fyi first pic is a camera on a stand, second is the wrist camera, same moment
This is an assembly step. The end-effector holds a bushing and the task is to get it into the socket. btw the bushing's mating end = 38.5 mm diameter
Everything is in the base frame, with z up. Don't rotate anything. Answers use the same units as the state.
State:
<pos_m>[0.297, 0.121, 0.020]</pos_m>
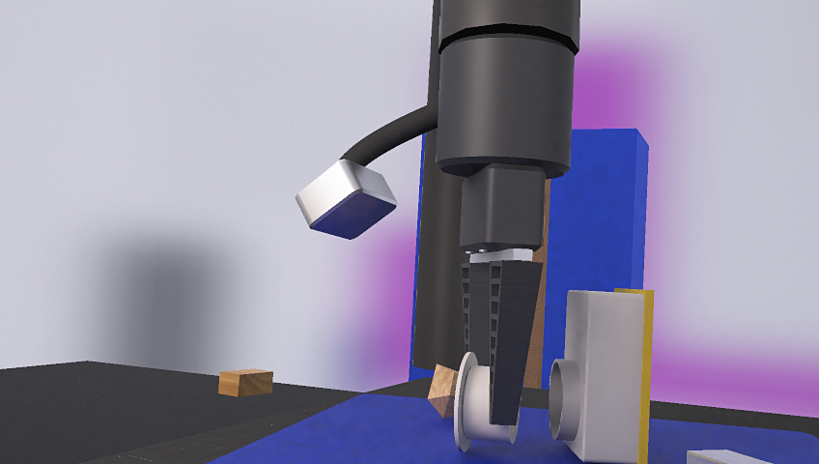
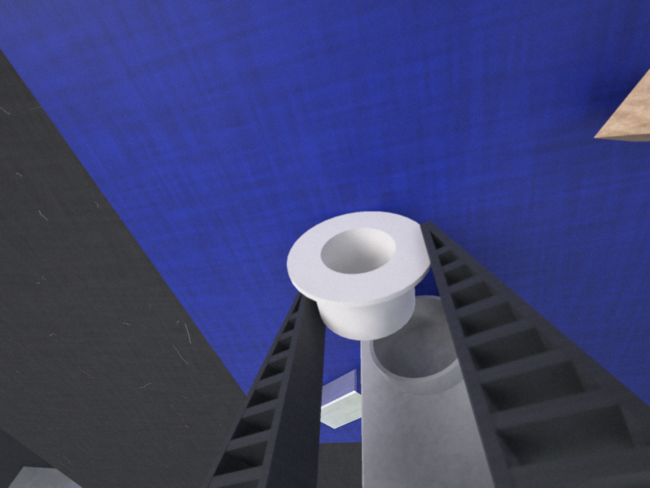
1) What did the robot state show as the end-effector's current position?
[0.297, 0.121, 0.020]
